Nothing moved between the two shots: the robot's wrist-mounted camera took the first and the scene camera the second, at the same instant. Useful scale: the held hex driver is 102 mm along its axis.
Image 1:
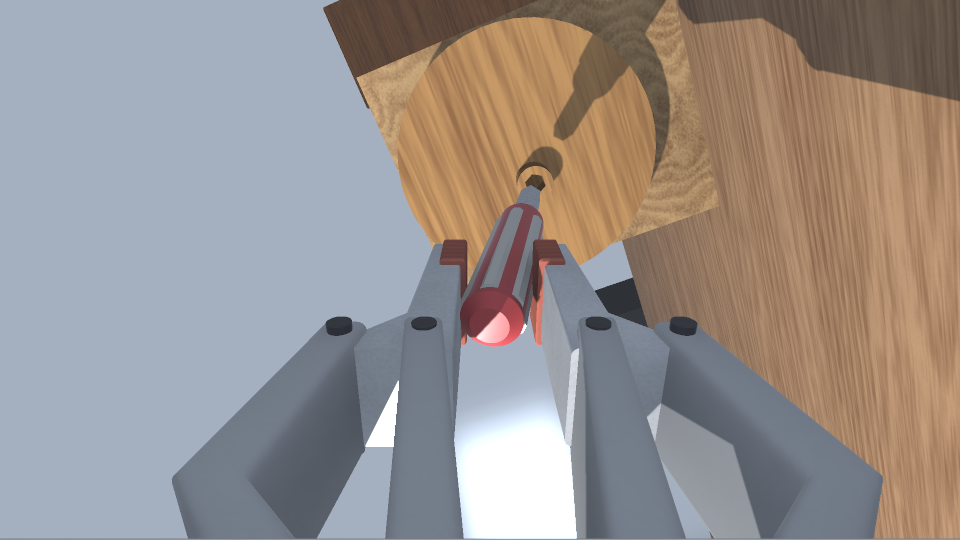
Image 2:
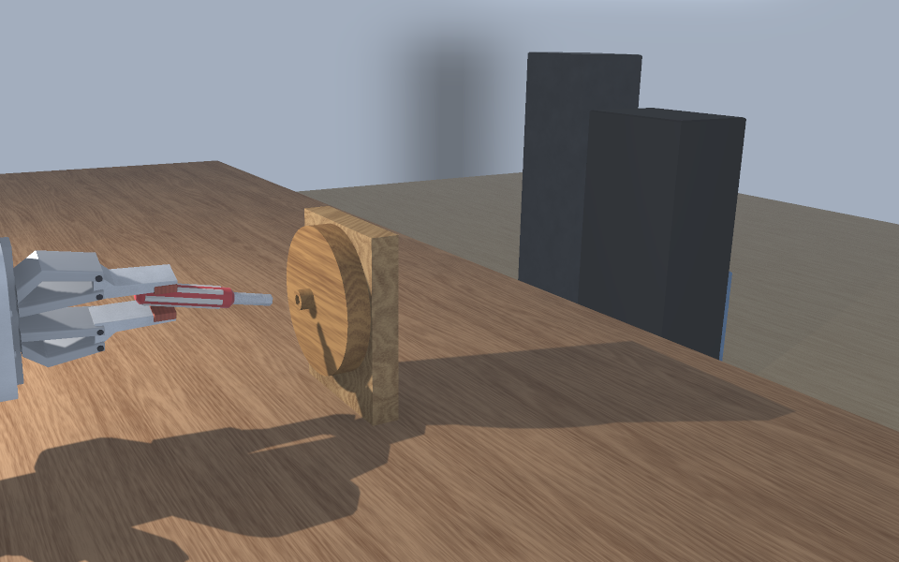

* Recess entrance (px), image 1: [535, 184]
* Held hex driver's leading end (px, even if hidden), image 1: [530, 195]
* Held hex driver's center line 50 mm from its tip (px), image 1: [515, 242]
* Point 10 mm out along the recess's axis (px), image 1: [537, 188]
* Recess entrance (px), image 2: [297, 300]
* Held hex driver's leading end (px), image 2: [270, 300]
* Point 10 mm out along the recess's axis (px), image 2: [285, 302]
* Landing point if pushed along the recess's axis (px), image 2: [298, 296]
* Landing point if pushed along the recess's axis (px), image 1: [526, 183]
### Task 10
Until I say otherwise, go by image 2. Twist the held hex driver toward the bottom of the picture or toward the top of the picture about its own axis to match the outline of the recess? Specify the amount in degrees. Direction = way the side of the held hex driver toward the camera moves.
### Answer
Up, 21°
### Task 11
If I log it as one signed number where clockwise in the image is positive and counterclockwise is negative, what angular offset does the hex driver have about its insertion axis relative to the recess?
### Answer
21°
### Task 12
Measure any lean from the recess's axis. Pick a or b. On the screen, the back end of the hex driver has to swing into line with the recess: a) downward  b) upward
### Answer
a
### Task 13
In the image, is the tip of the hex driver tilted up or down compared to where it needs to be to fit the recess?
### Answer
down
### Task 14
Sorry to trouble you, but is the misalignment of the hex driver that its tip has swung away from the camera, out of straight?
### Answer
Yes
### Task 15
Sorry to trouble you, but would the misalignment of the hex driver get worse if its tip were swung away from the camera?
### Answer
Yes
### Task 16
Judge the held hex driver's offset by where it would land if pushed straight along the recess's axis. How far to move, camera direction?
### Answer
2.8 mm away from the camera.
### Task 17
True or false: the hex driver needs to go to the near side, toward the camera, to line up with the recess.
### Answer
False
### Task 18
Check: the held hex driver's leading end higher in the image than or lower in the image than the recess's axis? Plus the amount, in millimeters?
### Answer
Higher, 3.2 mm
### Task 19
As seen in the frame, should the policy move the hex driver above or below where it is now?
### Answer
Below
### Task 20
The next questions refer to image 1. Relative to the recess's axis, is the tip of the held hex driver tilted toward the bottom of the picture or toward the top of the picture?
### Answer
Up
